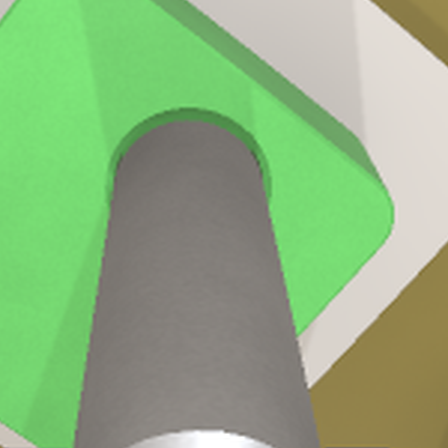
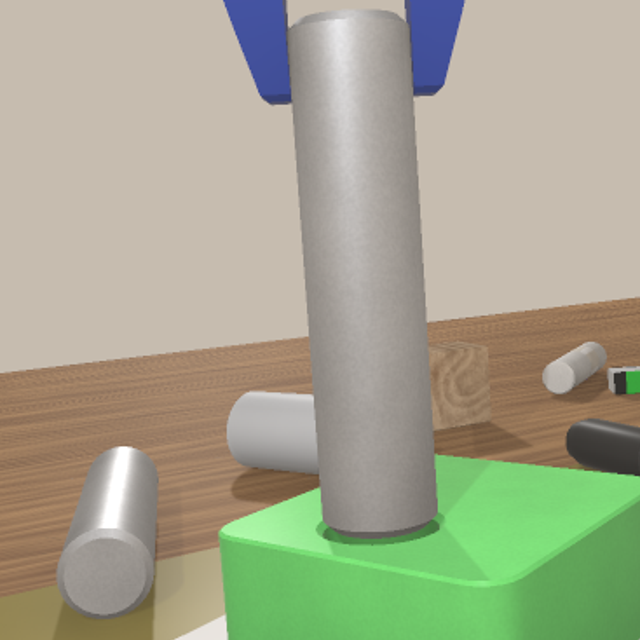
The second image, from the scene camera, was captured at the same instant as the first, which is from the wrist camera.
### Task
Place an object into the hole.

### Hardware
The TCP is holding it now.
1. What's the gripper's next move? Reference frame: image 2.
It's lined up and straight, so push it straight in.
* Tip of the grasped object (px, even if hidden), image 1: (188, 188)
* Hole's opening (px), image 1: (188, 188)
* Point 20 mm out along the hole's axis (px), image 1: (190, 230)
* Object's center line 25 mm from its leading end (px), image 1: (190, 242)
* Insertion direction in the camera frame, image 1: [0.02, -0.44, 0.90]
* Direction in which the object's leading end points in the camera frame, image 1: [0.02, -0.44, 0.90]
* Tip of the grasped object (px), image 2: (380, 523)
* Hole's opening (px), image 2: (380, 523)
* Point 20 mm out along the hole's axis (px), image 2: (374, 430)
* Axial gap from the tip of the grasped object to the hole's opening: 0.0002 m
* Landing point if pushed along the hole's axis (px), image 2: (381, 524)
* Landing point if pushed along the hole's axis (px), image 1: (188, 188)
